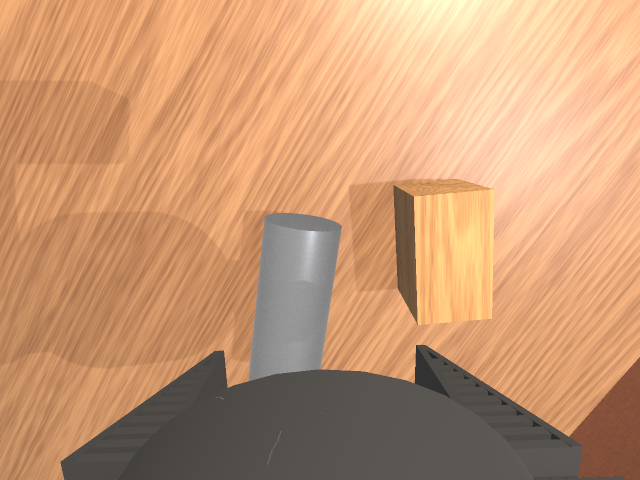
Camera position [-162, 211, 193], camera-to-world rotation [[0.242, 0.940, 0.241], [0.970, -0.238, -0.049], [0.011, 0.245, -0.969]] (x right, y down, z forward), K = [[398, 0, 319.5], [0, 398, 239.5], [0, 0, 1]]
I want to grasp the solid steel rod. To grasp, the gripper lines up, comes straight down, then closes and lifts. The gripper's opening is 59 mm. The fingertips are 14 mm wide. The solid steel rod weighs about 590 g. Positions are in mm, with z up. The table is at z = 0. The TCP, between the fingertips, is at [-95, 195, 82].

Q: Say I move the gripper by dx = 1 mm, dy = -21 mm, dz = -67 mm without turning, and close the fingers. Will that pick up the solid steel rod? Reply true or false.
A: true

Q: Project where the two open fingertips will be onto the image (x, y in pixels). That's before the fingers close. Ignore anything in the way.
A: [214, 303] and [337, 299]

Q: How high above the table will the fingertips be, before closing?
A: 15 mm
